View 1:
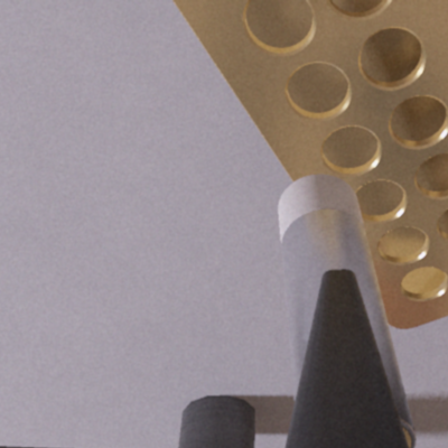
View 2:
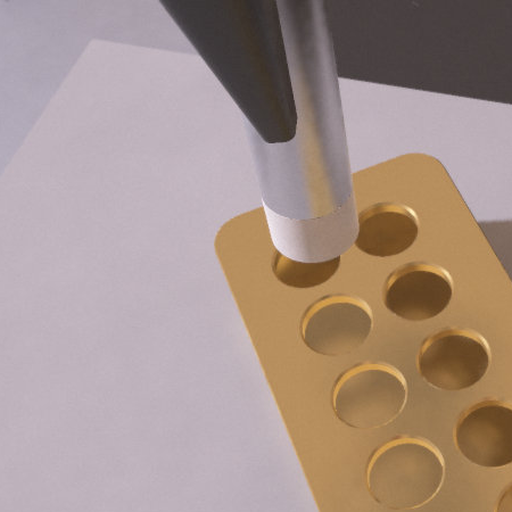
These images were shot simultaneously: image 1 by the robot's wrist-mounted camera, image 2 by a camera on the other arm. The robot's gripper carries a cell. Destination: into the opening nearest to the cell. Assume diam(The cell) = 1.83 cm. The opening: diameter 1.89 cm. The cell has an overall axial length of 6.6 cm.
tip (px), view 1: (318, 207)
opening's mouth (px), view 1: (318, 92)
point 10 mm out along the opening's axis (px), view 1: (320, 110)
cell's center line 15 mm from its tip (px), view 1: (325, 248)
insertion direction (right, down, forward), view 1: [-0.11, -0.71, 0.70]
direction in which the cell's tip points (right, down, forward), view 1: [-0.16, -0.65, 0.74]
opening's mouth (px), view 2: (369, 394)
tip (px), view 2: (315, 230)
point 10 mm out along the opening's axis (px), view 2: (363, 375)
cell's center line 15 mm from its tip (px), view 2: (305, 180)
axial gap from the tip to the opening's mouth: 62.1 mm
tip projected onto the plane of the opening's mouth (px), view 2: (359, 372)
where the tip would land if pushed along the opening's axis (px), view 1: (308, 73)

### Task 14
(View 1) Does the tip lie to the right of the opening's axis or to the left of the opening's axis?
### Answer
left

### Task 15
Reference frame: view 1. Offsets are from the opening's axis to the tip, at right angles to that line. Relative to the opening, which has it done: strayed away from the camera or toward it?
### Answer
toward

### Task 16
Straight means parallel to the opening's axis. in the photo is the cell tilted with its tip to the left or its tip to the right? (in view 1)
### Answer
left

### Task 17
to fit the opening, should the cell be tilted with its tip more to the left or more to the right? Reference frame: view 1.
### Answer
right

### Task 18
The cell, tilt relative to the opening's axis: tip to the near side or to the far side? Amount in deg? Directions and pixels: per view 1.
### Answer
4° to the far side

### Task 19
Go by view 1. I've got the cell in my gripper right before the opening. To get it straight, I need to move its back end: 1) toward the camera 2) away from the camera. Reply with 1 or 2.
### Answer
2
